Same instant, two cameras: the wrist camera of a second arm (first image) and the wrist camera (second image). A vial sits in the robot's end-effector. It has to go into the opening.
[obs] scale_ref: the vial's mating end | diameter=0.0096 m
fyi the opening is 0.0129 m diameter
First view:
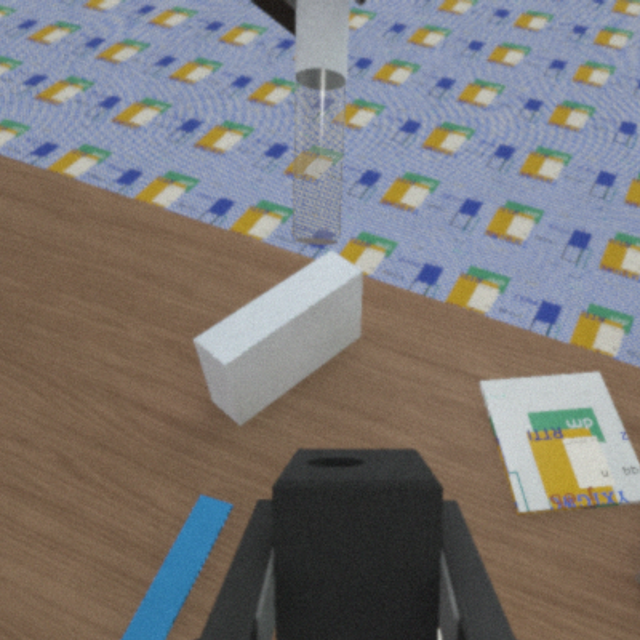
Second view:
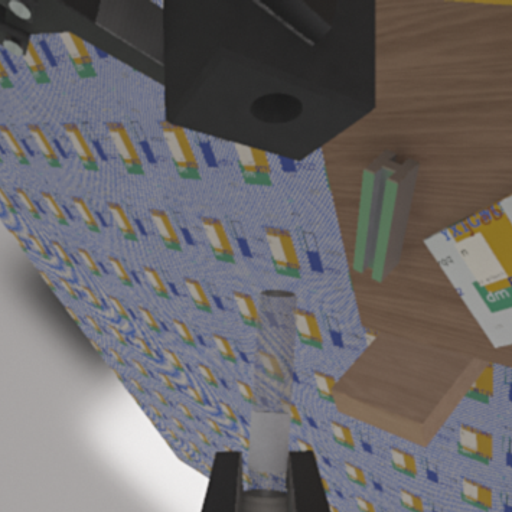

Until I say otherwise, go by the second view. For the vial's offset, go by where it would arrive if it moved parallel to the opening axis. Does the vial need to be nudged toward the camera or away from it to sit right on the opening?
Away from it
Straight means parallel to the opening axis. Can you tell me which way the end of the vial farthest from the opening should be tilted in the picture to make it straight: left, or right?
Right
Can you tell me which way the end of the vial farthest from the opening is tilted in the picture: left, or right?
Left
